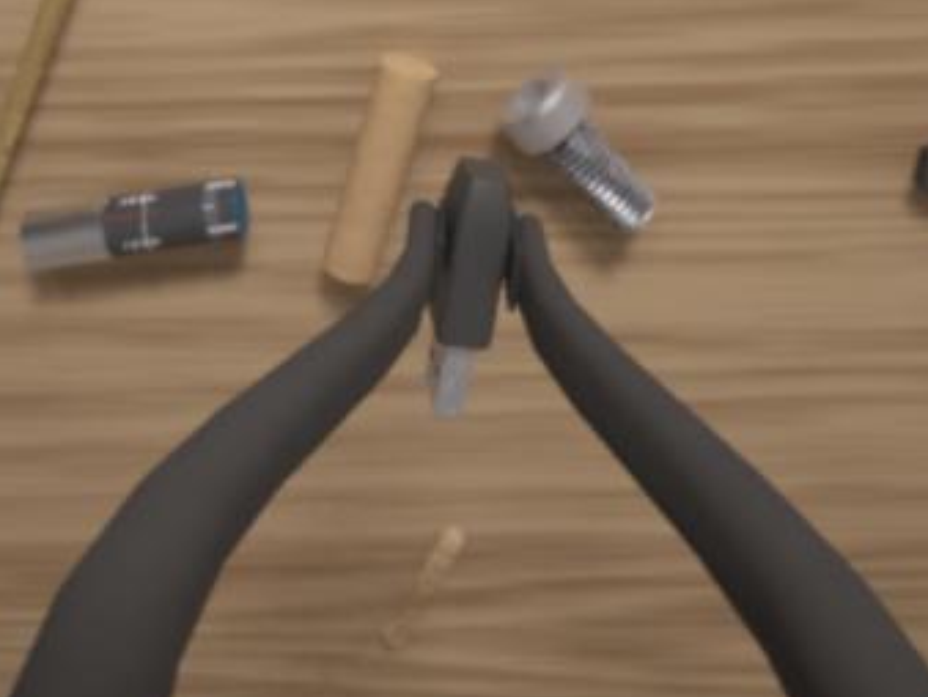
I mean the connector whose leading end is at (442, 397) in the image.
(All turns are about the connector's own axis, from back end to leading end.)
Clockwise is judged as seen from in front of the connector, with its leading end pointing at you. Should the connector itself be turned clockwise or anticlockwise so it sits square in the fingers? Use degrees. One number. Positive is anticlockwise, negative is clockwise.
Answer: 8
